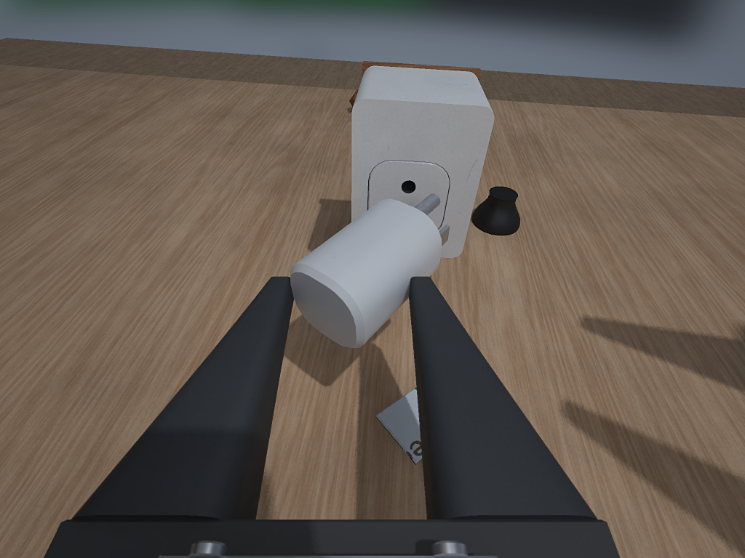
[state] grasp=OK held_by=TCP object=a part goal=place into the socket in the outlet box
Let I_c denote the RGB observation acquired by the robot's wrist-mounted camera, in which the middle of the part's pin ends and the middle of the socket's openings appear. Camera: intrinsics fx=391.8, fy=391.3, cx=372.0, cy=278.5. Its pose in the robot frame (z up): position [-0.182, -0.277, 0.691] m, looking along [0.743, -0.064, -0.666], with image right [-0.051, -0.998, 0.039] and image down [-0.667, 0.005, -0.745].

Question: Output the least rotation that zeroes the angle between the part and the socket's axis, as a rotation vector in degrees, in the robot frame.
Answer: [1, 5, 34]
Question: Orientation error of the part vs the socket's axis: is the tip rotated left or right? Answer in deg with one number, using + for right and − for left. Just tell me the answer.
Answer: +34
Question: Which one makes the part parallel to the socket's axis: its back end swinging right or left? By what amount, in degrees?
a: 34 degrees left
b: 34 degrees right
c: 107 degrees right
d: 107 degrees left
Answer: b
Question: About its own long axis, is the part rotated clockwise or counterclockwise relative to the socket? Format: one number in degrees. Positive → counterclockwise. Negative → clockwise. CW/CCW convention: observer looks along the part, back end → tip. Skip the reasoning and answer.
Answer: +2
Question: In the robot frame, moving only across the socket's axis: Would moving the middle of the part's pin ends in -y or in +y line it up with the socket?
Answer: +y
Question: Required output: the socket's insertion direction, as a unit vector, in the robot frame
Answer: [0.99, -0.12, 0.00]
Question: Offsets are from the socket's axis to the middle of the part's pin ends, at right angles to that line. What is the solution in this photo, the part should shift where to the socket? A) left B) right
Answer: A
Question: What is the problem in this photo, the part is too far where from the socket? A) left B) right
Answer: B
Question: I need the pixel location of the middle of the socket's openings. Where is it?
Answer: (407, 201)
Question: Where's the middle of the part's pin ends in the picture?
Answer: (433, 213)
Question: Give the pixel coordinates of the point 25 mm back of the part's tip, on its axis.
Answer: (390, 250)
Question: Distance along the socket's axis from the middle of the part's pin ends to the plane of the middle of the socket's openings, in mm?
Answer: 9 mm
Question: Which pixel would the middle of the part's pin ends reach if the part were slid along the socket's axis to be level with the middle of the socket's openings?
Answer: (432, 200)
